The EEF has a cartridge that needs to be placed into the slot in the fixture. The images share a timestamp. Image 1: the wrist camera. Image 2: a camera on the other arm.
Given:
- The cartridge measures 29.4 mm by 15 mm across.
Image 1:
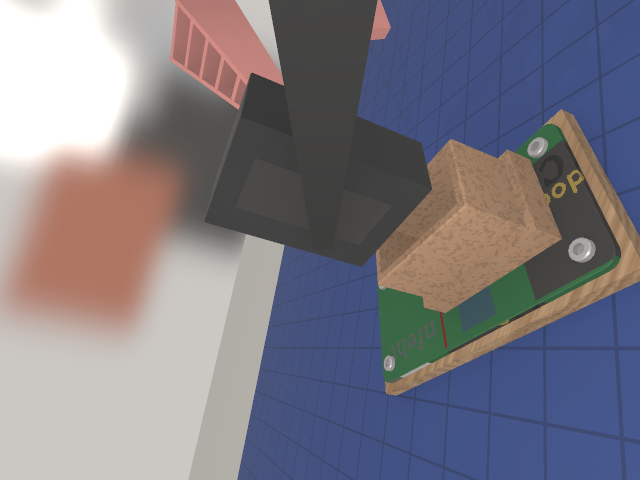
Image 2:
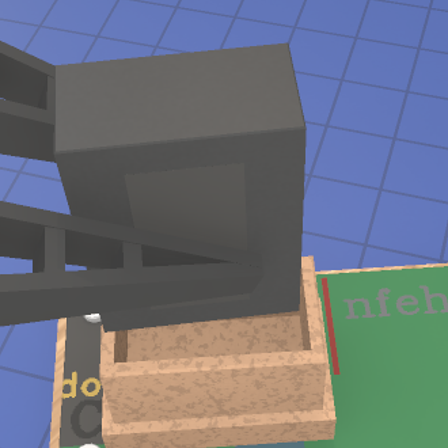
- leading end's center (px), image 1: x=390, y=208
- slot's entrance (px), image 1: x=411, y=216
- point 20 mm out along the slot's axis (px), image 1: x=338, y=192
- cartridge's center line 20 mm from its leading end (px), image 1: x=313, y=182
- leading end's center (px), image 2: x=198, y=281
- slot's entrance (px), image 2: x=210, y=312
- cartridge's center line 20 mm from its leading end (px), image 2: x=188, y=199
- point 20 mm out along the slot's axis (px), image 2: x=202, y=236
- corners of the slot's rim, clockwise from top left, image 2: x=116, y=277, x=301, y=265, x=311, y=350, x=113, y=362
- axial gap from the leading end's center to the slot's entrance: 6.9 mm
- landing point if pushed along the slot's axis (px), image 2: x=201, y=306
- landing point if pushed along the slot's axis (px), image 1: x=415, y=217
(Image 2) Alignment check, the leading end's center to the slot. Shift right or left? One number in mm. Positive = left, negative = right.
-1.4
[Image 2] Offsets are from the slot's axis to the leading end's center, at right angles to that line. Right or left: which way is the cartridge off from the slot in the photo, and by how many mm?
Left, 1.4 mm
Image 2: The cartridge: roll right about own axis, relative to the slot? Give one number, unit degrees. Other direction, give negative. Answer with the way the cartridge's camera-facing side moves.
3
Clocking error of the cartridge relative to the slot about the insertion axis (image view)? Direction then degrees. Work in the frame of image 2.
CCW 3 deg
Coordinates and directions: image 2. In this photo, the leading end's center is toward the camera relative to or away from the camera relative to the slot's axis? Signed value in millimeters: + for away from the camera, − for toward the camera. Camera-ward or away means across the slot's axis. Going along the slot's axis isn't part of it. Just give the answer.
1.4
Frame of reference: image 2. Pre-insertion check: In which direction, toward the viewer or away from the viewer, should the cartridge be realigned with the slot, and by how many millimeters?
Toward the viewer, 1.4 mm
